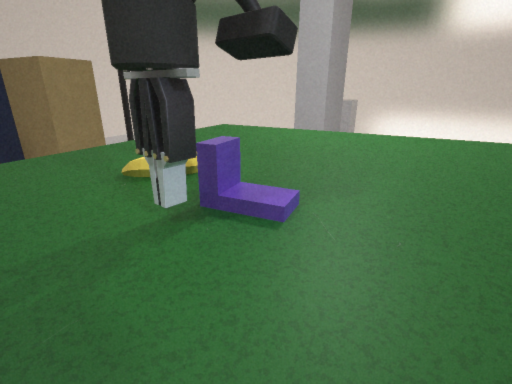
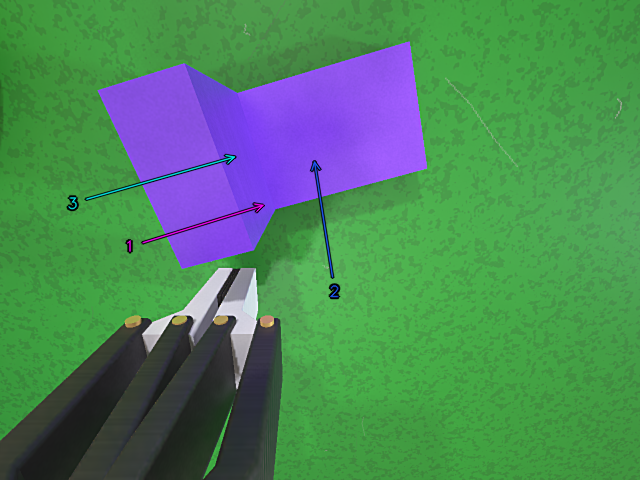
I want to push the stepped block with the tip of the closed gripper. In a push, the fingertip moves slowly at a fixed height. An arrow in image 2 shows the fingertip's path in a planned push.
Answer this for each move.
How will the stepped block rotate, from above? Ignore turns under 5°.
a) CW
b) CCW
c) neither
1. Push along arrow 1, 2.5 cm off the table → b
